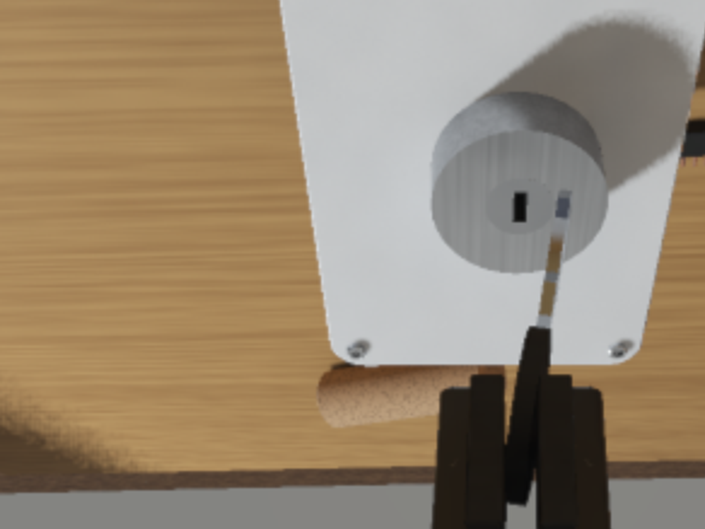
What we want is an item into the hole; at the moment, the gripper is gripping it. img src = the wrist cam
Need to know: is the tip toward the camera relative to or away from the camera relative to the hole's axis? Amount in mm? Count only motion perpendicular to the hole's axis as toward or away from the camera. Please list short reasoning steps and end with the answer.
Tip at (566, 193), hole at (519, 207)
Gap along the axis ≈ 11.1 mm
Pushed straight in, it lands at (561, 152)
Its miss has a component of 49.4 px toward the camera
Scale that way ≈ 4.7 px/mm
Offset = 49.4 / 4.7 = 10.5 mm
Final answer: Toward, 10.5 mm

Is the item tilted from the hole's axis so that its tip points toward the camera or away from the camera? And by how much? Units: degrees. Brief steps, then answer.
If it were straight, the item would be seen about 38° from end-on
It's seen about 57° from end-on
Its tail end leans 57 - 38 = 19° away from the camera, so its tip points toward the camera
Final answer: Toward, 19 degrees

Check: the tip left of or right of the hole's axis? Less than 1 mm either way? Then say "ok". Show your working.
Tip at (566, 193), hole at (519, 207)
Gap along the axis ≈ 11.1 mm
Pushed straight in, it lands at (561, 152)
Its miss has a component of 46.3 px right
Scale that way ≈ 5.72 px/mm
Offset = 46.3 / 5.72 = 8.1 mm
Final answer: Right

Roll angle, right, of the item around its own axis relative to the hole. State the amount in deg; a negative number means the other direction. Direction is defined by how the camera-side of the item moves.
-3

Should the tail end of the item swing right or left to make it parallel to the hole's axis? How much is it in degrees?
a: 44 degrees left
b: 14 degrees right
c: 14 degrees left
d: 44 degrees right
b

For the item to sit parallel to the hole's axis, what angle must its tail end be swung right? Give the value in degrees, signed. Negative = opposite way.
14

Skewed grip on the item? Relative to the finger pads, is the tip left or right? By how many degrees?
Right, 9 degrees

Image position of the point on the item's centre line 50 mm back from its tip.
(516, 484)

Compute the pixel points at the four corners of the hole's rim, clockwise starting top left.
(513, 191), (527, 191), (525, 222), (512, 222)

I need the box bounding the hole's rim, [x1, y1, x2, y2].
[512, 191, 527, 222]

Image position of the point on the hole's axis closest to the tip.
(523, 247)
